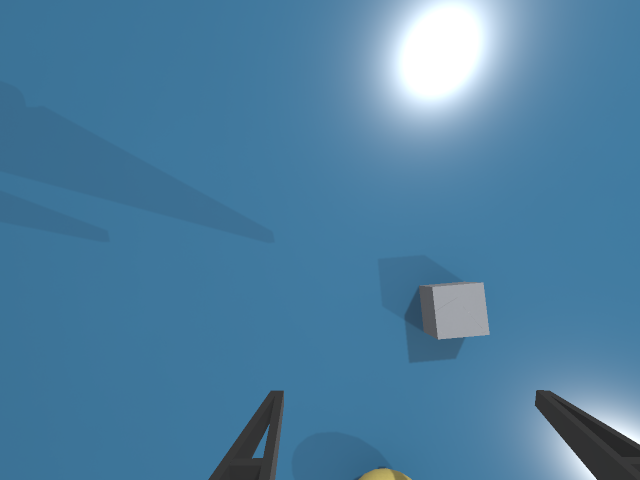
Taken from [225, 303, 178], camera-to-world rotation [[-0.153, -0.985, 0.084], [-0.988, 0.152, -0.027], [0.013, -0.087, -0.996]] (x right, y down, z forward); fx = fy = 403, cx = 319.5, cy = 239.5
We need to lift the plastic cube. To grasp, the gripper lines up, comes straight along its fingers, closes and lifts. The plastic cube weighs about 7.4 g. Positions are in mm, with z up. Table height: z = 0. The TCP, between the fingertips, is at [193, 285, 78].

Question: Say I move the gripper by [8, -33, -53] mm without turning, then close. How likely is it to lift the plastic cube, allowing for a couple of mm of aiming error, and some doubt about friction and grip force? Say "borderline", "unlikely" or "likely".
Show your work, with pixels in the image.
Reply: Open fingertips: [378, 319] and [539, 320]
Their height above the table: 24 mm
Way in: clear.
Between the pads: nothing. They close 4 mm short of it.
Answer: unlikely
